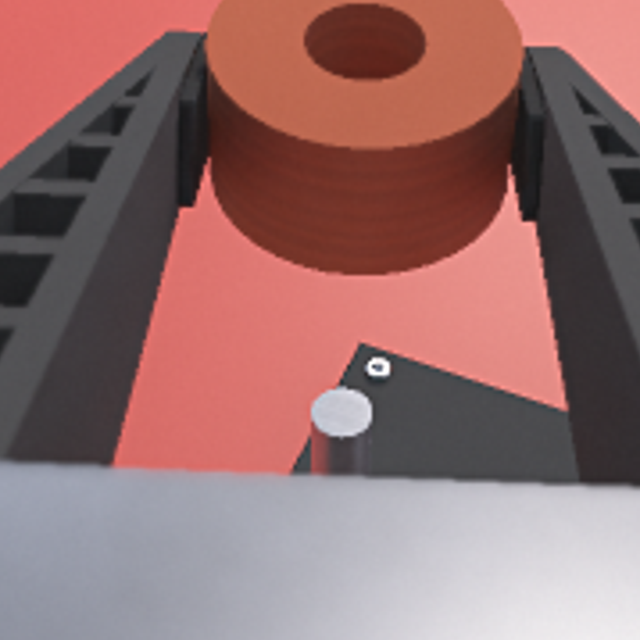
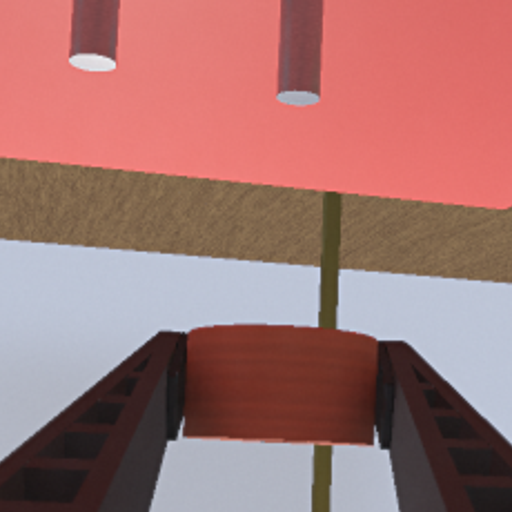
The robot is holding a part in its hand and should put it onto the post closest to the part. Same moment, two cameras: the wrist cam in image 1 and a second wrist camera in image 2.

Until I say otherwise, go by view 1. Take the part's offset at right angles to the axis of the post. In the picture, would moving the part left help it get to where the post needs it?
Yes

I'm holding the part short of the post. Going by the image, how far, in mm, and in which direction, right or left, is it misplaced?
0.8 mm, right

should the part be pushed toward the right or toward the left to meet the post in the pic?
toward the left
